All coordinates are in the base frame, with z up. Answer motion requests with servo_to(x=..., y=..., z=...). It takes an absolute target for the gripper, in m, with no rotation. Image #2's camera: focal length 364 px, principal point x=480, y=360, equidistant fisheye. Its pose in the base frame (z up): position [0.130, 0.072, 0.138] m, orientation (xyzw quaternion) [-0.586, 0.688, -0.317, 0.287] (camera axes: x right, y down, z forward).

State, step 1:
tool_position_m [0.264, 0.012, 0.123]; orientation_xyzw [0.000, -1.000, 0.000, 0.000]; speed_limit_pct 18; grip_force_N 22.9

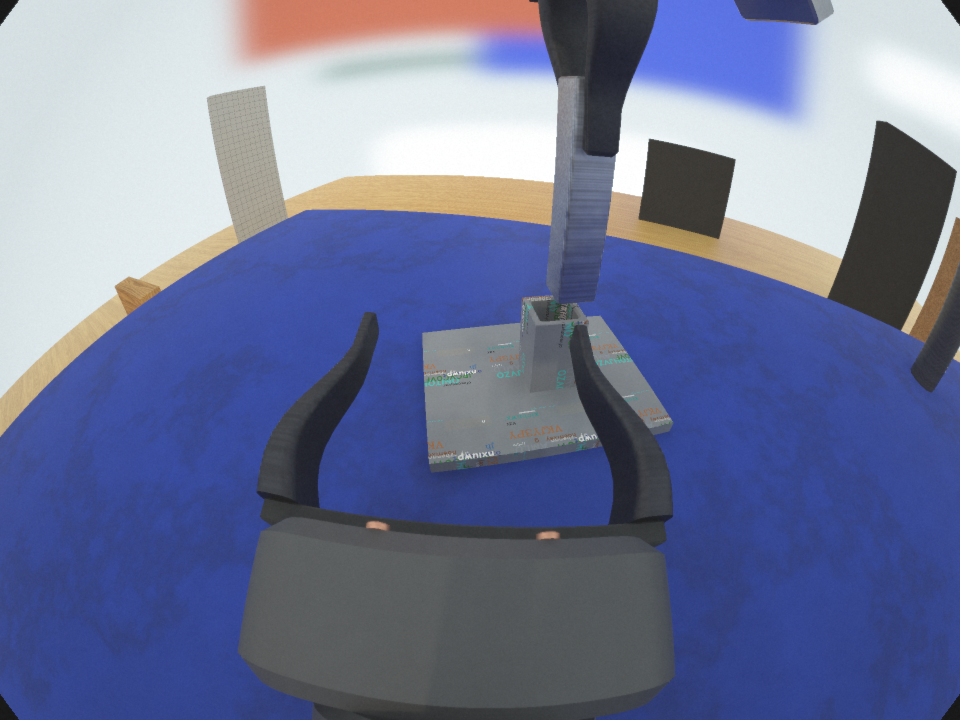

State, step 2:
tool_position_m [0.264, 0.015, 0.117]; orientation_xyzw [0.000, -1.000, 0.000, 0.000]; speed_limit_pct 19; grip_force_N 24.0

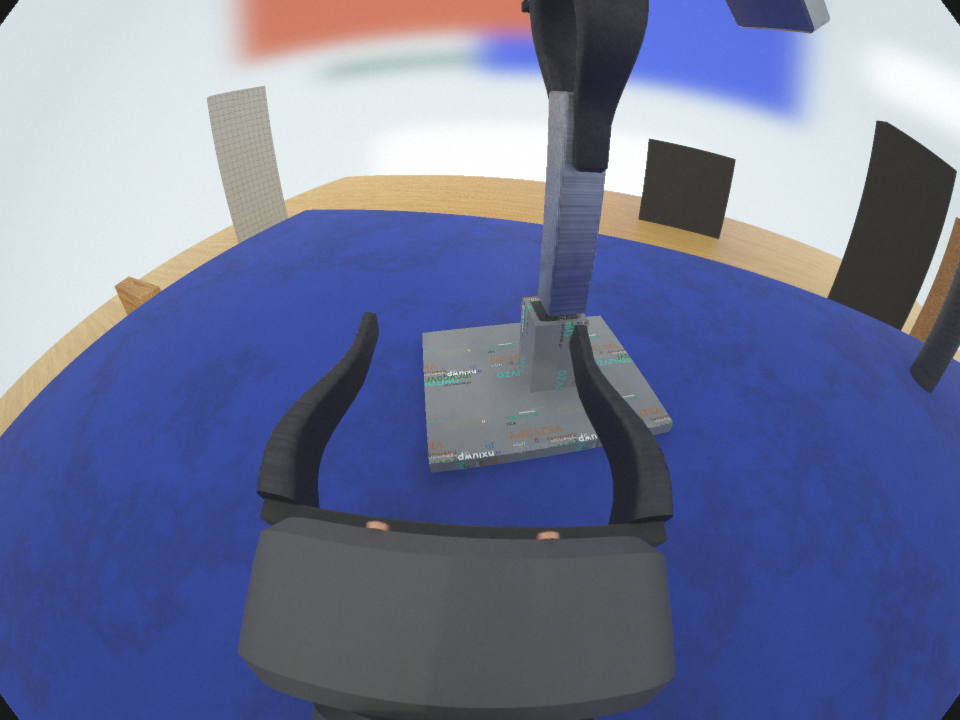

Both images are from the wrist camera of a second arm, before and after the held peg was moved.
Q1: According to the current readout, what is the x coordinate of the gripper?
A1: 0.264 m
